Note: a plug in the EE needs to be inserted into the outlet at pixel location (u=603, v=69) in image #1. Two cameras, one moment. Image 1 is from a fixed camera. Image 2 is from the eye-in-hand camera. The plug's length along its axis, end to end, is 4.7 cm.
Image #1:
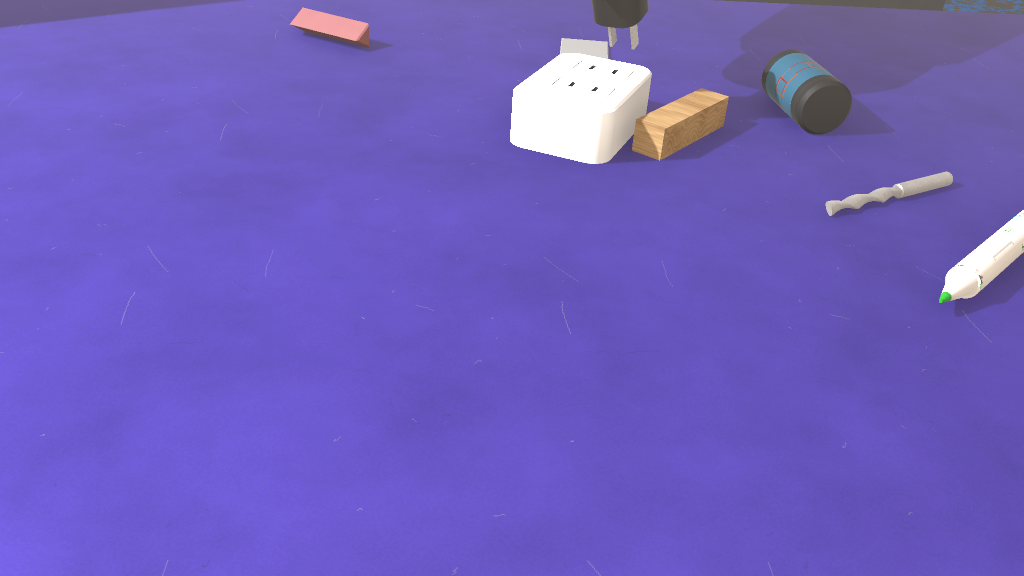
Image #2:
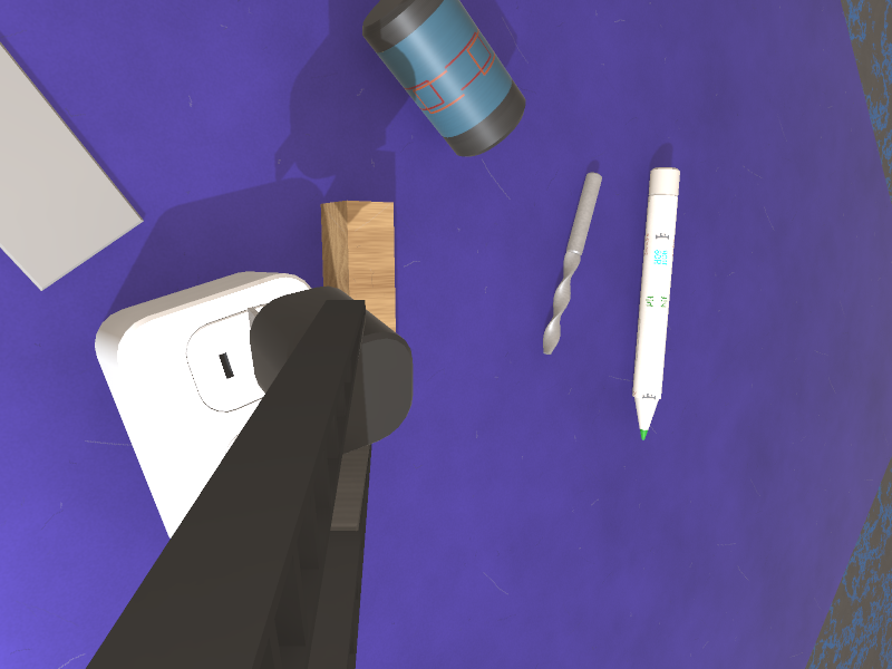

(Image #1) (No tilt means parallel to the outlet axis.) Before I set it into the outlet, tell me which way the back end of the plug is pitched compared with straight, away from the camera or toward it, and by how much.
Toward the camera by 15°

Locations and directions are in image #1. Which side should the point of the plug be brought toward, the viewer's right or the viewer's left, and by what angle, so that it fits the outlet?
The viewer's left, 11°

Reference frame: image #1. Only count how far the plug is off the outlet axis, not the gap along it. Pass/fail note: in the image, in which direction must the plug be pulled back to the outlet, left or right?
Left

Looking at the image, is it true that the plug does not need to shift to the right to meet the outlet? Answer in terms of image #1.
Yes

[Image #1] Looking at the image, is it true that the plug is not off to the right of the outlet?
No

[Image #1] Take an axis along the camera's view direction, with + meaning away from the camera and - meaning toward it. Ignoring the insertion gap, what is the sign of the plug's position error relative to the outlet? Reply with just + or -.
+

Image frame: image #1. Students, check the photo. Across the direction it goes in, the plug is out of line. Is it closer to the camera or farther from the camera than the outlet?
Farther

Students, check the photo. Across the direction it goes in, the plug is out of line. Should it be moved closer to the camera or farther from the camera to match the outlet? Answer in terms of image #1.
Closer

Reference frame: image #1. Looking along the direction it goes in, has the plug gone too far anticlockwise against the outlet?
No
